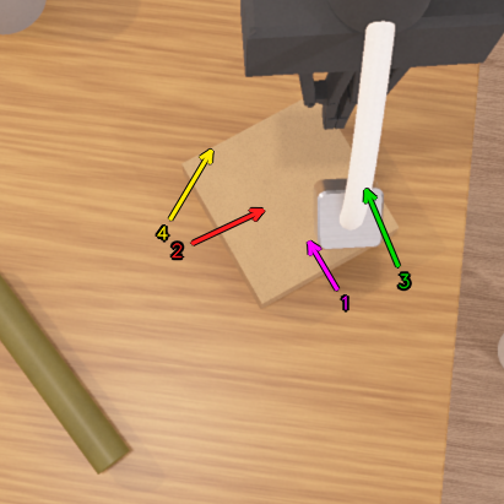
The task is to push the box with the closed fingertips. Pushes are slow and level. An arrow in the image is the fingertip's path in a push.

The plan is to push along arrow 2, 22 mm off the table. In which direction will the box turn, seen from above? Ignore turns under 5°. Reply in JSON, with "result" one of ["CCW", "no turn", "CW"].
{"result": "no turn"}
